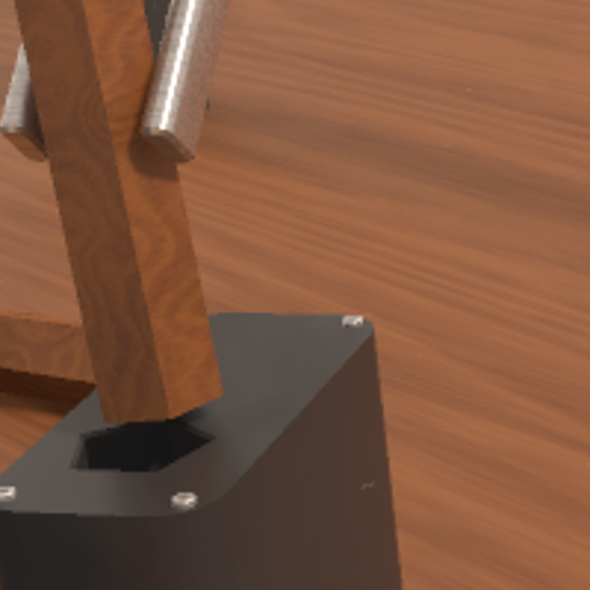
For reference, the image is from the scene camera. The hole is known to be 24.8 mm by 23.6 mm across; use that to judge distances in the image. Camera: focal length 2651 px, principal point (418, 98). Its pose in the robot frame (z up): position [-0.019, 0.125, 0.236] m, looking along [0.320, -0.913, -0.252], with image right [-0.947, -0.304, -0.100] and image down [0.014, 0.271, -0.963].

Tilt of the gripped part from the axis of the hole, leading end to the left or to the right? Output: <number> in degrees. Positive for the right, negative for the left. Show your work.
Leading end at (161, 404)
50 mm back along its center line: (104, 134)
If it were straight, that would be at (126, 137)
The difference has a component of 20.6 px to the left
At about 5.73 px/mm, that's 20.6 / 5.73 = 3.6 mm
Its tail end leans asin(3.6 / 50) = 4° that way, so its leading end points to the right
Final answer: 4
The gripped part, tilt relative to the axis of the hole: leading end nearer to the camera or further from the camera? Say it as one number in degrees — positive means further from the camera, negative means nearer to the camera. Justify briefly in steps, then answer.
If it were straight, the gripped part would be seen about 70° from end-on
It's seen about 76° from end-on
Its tail end leans 76 - 70 = 6° further from the camera, so its leading end points nearer to the camera
Final answer: -6
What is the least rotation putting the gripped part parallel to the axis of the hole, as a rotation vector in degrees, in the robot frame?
[-4, -7, 0]
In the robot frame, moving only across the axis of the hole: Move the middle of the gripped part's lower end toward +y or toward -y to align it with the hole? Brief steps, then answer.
Move to the right ≈ -5.0 mm, along [-0.90, -0.44, 0.00]
Move further from the camera ≈ -10.0 mm, along [0.44, -0.90, 0.00]
y: -5.0 × -0.44 + -10.0 × -0.9 = 11.2 mm
Final answer: +y
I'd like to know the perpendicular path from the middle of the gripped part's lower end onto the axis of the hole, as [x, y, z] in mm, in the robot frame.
[0.0, 11.2, 0.0]
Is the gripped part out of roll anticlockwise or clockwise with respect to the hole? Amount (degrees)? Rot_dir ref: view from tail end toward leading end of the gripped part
clockwise, 4°
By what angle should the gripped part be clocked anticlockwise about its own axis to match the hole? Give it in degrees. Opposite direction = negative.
4
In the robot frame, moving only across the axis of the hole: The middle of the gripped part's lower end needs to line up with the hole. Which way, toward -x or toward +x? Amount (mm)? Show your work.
Move to the right ≈ -5.0 mm, along [-0.90, -0.44, 0.00]
Move further from the camera ≈ -10.0 mm, along [0.44, -0.90, 0.00]
x: -5.0 × -0.9 + -10.0 × 0.44 = 0.1 mm
Final answer: +x, 0.1 mm
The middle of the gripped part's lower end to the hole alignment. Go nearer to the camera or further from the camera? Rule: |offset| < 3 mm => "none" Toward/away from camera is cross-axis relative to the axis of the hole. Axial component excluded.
nearer
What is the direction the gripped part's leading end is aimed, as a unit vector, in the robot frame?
[-0.11, 0.07, -0.99]
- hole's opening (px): (138, 445)
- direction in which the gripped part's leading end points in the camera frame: [0.19, 0.97, 0.15]
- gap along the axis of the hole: 3.1 mm
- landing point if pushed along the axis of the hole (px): (163, 420)
